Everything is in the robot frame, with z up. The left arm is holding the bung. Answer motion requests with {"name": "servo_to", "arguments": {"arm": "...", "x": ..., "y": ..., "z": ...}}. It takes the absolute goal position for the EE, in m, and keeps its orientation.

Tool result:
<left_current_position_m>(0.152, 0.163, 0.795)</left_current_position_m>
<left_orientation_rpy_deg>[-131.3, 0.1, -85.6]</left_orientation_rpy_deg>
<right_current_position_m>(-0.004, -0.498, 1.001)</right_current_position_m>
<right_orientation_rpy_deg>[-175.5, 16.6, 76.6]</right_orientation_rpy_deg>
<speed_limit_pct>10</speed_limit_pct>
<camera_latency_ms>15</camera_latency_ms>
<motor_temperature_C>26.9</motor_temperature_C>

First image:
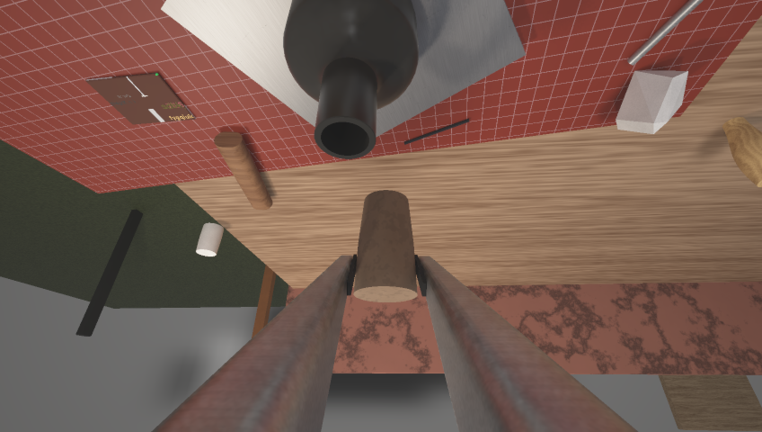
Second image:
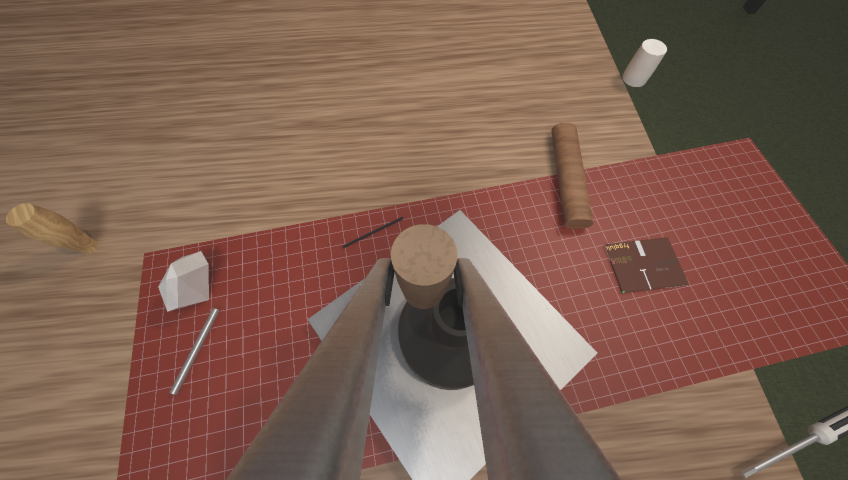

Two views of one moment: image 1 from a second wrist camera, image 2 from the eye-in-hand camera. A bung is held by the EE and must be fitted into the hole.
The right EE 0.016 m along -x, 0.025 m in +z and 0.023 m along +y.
{"name": "servo_to", "arguments": {"arm": "right", "x": -0.020, "y": -0.475, "z": 1.026}}
